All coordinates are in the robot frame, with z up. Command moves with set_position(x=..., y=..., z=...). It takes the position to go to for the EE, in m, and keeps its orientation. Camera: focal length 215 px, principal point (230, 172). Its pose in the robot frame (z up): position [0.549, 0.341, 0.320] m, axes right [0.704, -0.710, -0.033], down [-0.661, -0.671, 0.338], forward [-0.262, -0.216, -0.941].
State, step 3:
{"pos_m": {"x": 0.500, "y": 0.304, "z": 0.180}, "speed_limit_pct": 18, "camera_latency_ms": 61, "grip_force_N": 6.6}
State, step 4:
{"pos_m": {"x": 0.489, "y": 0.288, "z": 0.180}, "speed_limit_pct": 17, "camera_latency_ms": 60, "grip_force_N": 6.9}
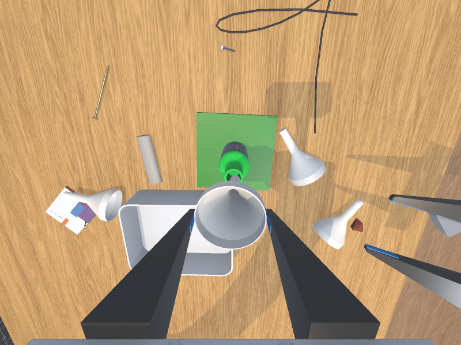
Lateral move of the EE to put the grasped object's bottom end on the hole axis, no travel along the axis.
set_position(x=0.488, y=0.289, z=0.180)
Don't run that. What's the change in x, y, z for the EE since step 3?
{"x": -0.011, "y": -0.016, "z": 0.000}
